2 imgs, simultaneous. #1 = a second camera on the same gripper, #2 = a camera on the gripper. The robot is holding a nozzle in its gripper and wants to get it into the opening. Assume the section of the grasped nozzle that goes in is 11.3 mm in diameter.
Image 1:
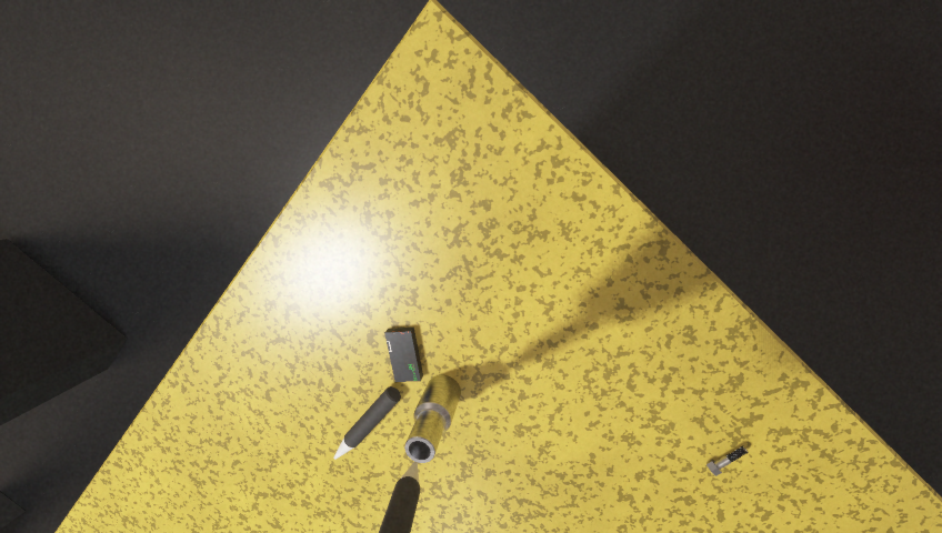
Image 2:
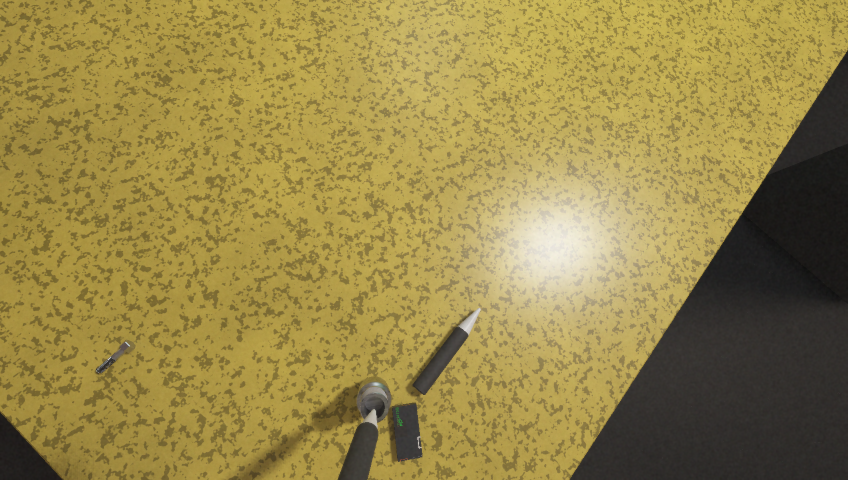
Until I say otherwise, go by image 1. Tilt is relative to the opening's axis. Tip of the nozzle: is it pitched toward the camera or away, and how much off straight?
Away, 17.8°
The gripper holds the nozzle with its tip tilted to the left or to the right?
The tip is tilted to the left.
